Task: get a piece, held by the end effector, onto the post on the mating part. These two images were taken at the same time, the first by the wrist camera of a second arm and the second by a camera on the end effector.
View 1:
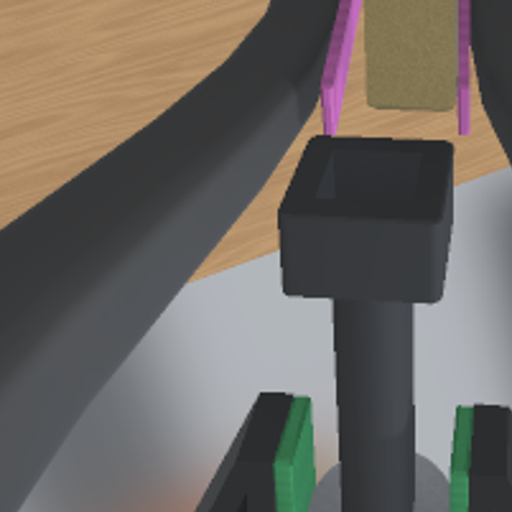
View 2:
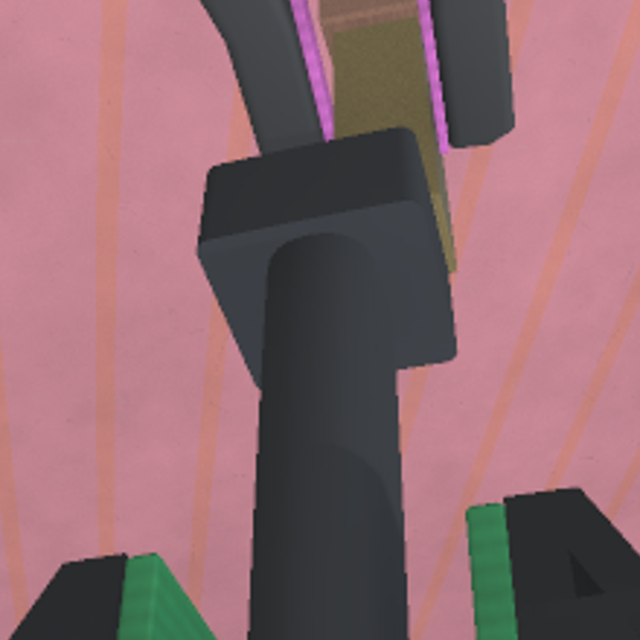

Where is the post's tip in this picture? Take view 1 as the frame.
(415, 94)

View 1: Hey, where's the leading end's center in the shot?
(370, 174)

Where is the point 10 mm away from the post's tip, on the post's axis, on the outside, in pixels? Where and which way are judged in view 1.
(416, 168)

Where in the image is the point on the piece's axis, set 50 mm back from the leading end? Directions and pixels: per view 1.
(380, 510)

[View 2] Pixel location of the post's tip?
(397, 249)

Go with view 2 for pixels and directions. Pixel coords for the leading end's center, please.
(332, 223)

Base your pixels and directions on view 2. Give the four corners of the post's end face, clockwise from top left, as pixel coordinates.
(346, 225), (431, 209), (446, 272), (365, 286)

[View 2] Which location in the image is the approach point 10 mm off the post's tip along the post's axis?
(402, 322)

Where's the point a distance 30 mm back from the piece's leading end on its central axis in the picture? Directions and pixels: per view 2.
(333, 504)

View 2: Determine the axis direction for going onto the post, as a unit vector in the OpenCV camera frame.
[0.00, -0.83, 0.56]

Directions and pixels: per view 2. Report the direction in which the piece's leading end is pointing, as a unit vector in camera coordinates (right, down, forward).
[0.00, -0.83, 0.56]

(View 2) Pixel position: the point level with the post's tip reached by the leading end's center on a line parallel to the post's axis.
(332, 184)

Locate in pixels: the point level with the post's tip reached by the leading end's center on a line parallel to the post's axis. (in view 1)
(369, 129)

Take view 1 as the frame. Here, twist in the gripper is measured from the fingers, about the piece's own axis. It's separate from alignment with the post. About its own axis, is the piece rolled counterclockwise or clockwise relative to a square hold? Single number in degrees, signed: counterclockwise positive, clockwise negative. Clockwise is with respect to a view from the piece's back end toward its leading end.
0

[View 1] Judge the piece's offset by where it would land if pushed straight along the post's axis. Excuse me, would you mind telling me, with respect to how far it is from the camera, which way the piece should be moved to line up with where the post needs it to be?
Farther from the camera

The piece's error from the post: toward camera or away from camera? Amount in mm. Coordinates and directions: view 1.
Toward camera, 8 mm.

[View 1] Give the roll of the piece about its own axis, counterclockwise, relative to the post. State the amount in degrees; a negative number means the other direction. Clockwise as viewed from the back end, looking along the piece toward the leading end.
0

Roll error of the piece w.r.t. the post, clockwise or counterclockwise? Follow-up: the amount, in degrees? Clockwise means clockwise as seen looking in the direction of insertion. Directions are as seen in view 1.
0°

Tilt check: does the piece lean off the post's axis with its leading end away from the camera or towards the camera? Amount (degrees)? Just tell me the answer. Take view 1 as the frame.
0°
